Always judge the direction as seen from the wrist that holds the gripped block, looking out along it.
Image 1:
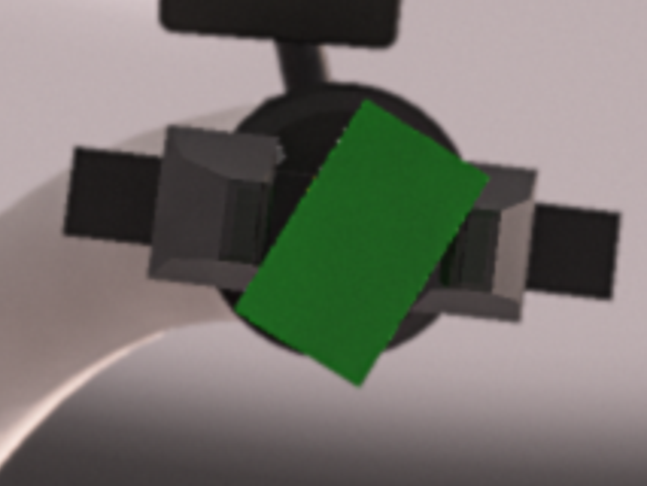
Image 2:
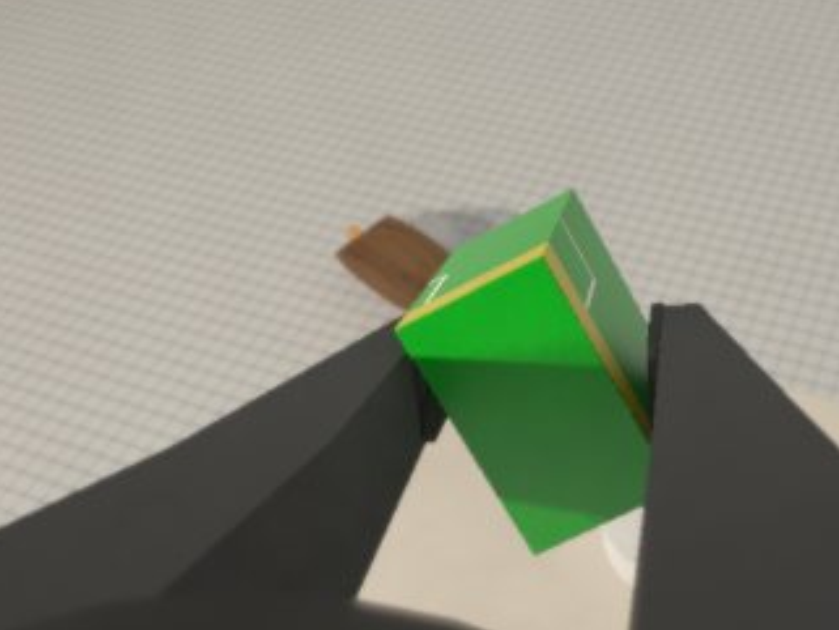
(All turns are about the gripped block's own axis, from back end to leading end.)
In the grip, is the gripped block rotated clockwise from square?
No
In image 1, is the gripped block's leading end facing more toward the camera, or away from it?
Toward
